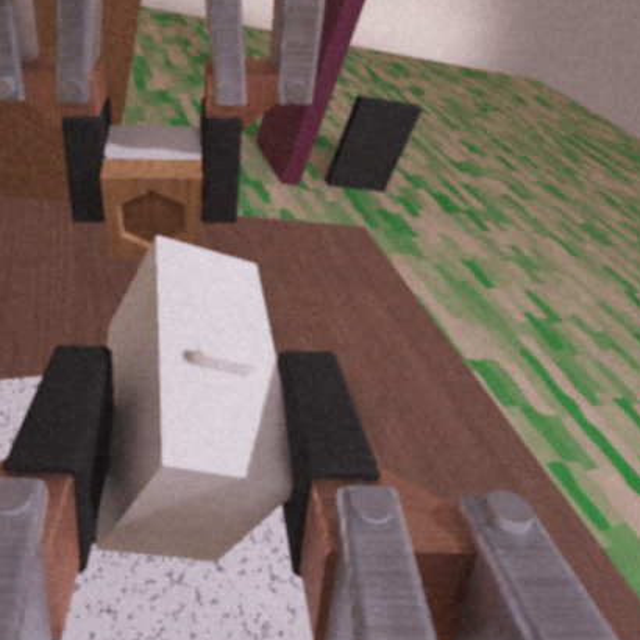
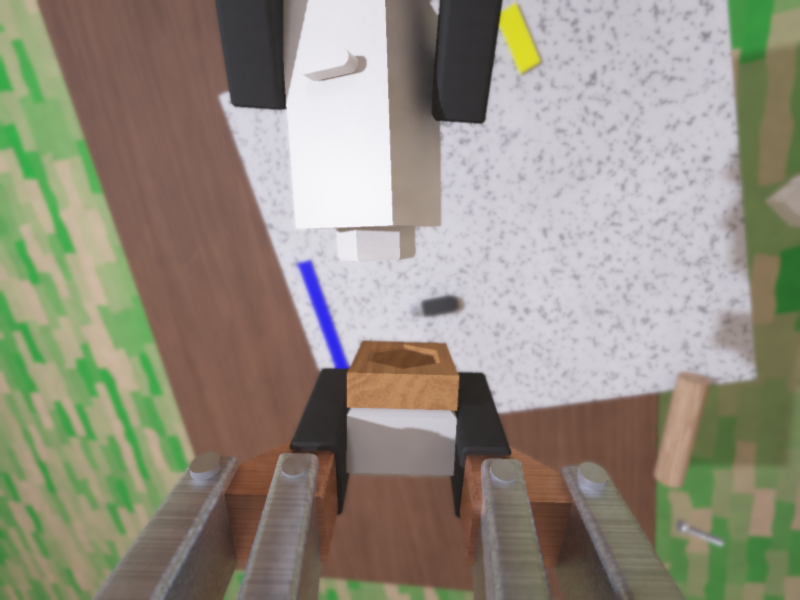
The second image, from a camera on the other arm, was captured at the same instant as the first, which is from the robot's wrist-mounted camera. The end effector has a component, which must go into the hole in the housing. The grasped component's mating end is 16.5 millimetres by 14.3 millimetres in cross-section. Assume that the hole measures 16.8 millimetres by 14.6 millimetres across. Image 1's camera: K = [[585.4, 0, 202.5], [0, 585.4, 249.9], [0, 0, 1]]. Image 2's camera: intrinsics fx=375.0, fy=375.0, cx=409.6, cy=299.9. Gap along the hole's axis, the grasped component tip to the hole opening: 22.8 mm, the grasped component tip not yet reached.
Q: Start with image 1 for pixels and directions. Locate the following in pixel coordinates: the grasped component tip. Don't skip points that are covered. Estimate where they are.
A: (177, 273)

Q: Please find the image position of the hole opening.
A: (153, 221)

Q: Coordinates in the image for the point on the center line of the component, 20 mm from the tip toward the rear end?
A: (182, 351)

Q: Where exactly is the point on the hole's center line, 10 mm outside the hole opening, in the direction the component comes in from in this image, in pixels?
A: (151, 249)

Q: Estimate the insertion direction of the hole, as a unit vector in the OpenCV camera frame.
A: [-0.02, -0.68, 0.73]

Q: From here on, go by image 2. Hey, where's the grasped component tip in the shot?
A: (377, 258)

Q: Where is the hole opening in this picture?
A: (403, 355)

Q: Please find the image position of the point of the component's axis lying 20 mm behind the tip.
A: (373, 160)

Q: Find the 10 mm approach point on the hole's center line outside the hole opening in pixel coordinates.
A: (405, 313)

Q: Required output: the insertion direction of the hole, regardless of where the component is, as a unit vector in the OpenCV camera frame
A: [-0.03, 0.99, 0.16]

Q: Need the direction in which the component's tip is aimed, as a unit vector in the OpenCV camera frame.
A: [0.03, 0.98, 0.17]

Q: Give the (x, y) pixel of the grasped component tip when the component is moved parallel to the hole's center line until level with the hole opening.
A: (375, 361)

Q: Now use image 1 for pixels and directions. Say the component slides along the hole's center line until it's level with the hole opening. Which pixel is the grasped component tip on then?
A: (179, 204)

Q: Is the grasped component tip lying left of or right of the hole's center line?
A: Right

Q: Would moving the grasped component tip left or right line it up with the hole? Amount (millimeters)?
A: 6 mm left

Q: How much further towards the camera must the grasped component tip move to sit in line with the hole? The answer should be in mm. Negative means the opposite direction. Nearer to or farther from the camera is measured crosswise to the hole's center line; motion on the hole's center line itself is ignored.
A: -6

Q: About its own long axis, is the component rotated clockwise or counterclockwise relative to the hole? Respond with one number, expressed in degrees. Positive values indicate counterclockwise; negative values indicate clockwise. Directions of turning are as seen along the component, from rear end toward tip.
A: -23

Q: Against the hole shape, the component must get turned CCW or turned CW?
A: CCW

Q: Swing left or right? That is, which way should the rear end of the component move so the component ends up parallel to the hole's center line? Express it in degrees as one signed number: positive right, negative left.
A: -3

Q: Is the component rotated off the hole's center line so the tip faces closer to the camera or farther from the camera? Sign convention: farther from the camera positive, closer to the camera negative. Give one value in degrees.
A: +1

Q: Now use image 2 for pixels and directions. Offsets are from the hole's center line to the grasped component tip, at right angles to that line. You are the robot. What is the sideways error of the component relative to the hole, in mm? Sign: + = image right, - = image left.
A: -6 mm

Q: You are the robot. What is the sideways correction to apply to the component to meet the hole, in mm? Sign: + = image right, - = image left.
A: +6 mm
